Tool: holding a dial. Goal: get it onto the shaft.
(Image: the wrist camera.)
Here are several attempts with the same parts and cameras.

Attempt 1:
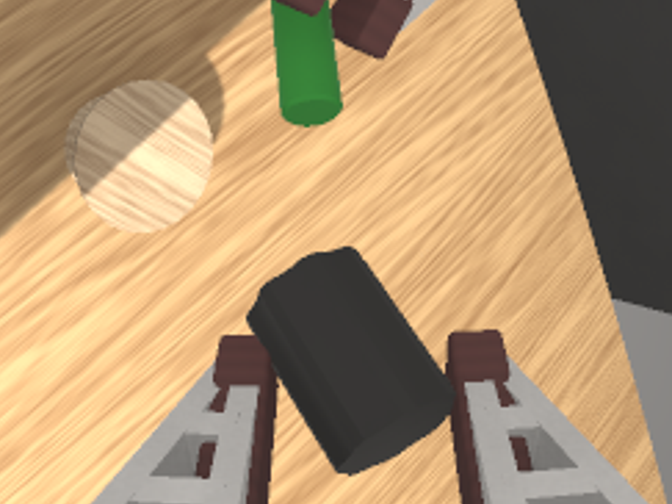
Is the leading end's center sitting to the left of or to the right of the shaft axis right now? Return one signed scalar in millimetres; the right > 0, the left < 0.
-3.1
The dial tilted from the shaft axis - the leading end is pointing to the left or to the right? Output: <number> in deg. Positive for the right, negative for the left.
-23.2
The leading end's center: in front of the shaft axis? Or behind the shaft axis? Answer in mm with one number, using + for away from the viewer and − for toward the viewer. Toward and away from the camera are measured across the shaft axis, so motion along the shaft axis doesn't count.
+0.8
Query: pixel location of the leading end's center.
[305, 289]
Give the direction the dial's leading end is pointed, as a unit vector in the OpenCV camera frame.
[-0.53, -0.68, 0.52]

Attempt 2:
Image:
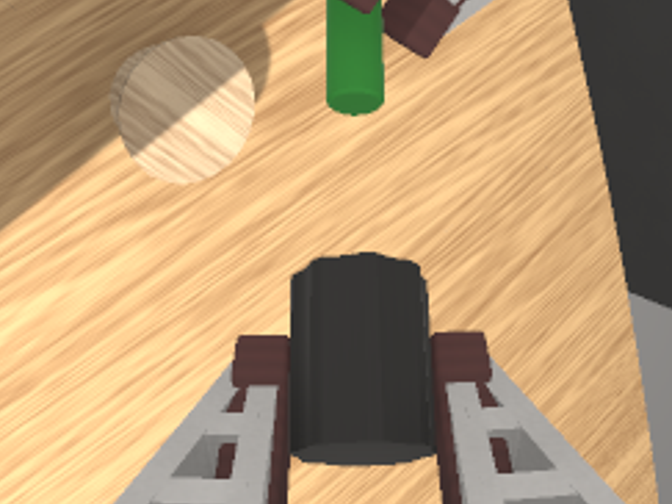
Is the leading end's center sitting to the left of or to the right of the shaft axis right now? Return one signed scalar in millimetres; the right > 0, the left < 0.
+0.1
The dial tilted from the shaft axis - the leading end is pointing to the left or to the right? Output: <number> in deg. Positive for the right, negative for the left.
-0.1
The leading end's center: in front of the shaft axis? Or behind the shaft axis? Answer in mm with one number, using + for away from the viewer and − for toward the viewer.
-6.6
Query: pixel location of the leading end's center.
[359, 278]
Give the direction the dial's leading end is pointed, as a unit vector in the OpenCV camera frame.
[-0.03, -0.84, 0.55]
